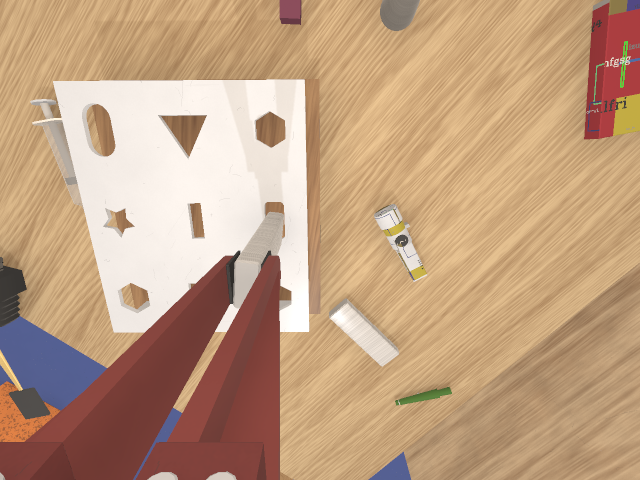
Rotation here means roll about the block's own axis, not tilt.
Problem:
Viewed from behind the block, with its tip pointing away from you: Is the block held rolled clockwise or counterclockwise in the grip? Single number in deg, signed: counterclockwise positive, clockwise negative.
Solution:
-8
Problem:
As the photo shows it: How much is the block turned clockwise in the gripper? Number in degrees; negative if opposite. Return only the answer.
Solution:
+8
